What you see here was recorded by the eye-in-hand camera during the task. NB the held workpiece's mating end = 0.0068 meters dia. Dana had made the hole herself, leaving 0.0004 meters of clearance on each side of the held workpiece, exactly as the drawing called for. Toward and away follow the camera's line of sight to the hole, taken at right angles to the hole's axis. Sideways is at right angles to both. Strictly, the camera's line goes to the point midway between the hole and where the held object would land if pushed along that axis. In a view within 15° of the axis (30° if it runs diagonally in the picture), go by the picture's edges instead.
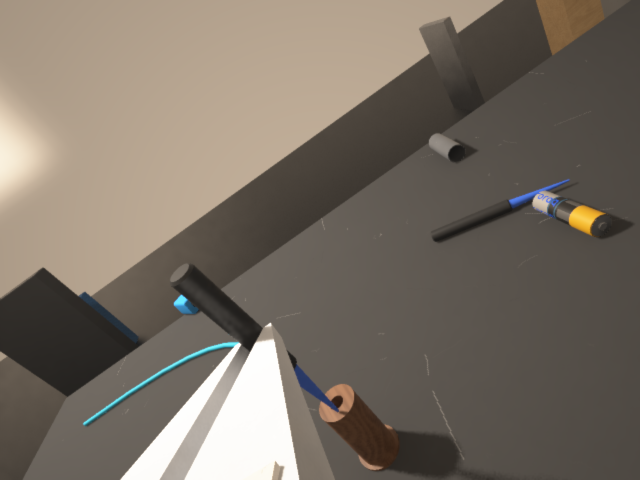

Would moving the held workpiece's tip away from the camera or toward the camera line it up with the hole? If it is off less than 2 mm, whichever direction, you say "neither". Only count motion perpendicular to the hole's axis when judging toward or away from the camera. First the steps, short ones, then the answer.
Tip at (337, 410), hole at (336, 402)
Gap along the axis ≈ 0.9 mm
Pushed straight in, it lands at (338, 412)
Its miss has a component of 8.3 px toward the camera
Scale that way ≈ 1.55 px/mm
Offset = 8.3 / 1.55 = 5.4 mm
Final answer: Away
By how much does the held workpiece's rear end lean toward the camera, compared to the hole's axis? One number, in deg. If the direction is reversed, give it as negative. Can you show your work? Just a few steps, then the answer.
If it were straight, the held workpiece would be seen about 46° from end-on
It's seen about 40° from end-on
Its rear end leans 46 - 40 = 6° toward the camera, so its tip points away from the camera
Final answer: 6
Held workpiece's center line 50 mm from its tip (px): (274, 355)
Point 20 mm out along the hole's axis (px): (313, 378)
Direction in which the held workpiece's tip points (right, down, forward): [0.51, 0.67, 0.54]
